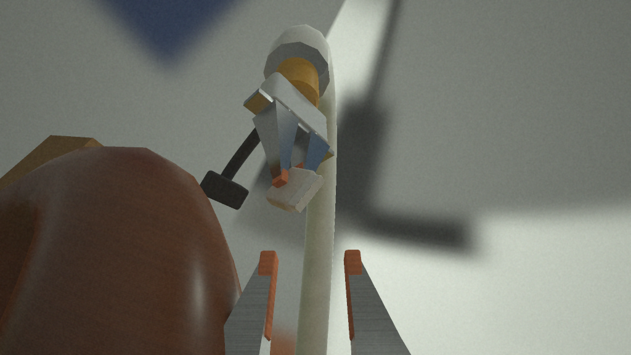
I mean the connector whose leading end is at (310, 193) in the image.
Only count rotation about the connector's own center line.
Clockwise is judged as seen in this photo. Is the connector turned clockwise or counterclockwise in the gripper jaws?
Clockwise
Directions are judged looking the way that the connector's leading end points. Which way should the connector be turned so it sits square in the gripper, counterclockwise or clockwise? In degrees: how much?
Clockwise, 16°
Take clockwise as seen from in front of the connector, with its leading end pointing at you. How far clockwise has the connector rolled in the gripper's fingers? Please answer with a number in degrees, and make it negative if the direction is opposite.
16
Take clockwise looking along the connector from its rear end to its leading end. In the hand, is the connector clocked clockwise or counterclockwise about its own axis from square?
Counterclockwise
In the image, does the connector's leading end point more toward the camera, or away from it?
Toward
